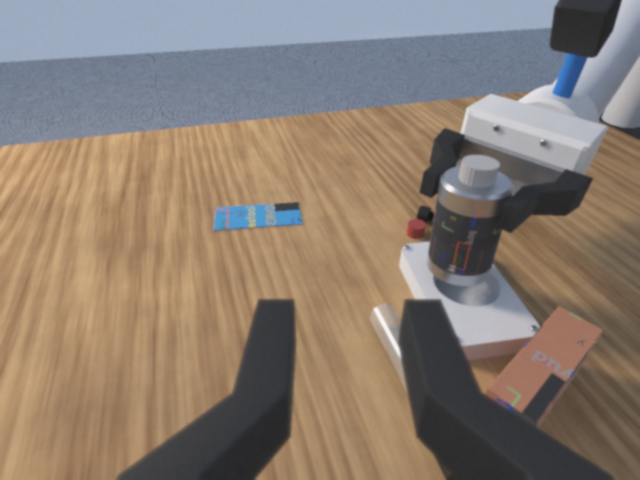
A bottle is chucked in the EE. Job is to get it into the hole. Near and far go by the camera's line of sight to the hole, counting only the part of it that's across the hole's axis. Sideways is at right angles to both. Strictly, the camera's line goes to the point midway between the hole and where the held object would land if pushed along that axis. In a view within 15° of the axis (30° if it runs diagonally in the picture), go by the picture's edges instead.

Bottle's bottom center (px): [457, 267]
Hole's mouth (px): [466, 282]
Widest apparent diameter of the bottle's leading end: 58 px
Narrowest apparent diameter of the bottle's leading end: 34 px
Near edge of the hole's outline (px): [460, 304]
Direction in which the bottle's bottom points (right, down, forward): [0.02, 0.81, 0.58]
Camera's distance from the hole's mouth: 33.4 cm
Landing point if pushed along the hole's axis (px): [455, 276]
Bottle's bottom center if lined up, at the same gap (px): [468, 274]
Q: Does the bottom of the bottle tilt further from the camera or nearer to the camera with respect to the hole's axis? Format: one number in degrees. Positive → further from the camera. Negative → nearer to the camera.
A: -1
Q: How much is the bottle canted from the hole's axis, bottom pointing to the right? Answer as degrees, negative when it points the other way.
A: 2
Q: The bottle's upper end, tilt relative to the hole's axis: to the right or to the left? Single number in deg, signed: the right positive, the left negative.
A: -2
